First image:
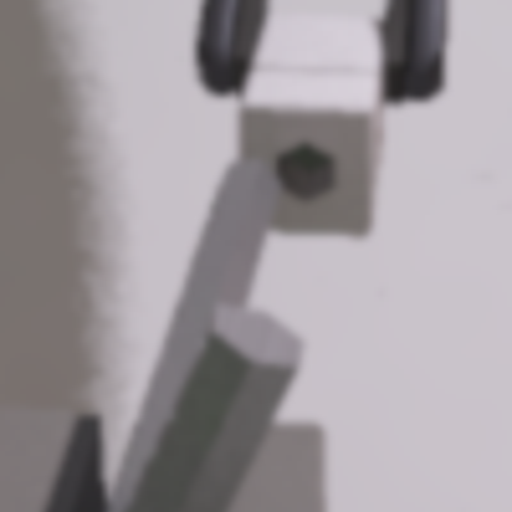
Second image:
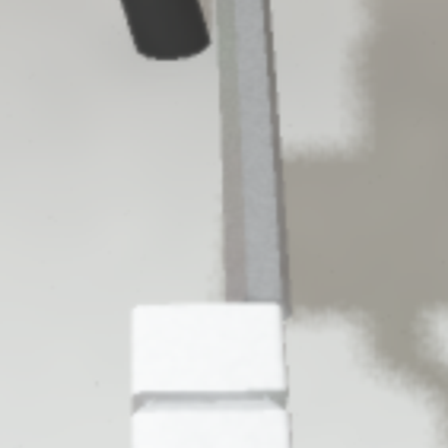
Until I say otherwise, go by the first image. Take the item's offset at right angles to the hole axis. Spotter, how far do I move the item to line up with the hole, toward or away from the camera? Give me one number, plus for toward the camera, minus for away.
+1.2 mm

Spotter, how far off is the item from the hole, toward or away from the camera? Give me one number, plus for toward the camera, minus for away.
-1.2 mm

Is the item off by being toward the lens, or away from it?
Away from the lens, 1.2 mm.

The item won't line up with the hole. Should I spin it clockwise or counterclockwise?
Spin it 23.3° counterclockwise.

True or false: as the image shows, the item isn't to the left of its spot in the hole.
False
